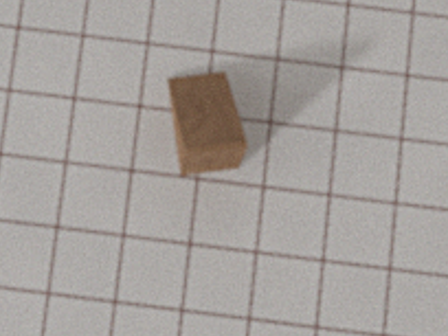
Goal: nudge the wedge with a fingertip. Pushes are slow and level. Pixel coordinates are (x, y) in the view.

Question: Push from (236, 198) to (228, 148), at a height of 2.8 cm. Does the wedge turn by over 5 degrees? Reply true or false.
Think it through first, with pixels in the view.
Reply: In the view, it goes mostly up.
The center of mass is at (207, 130). Projected to the push's height, it's at (209, 122).
The push's line passes right of the center of mass.
Pushing up, right of the center of mass, turns it counterclockwise.
Answer: true
